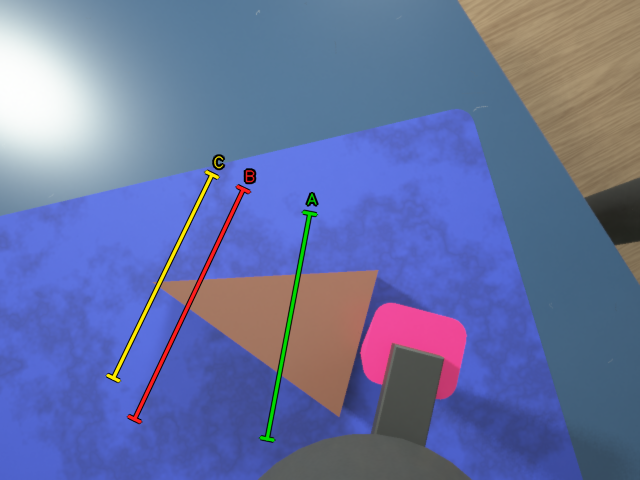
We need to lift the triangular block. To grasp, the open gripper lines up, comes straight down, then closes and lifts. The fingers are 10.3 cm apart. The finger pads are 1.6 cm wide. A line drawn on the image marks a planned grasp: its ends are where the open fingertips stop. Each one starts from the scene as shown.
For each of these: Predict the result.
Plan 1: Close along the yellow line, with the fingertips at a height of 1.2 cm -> It's held firmly, and lifts cleanly.
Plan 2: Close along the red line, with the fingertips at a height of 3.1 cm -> The fingers miss it, and close on air.
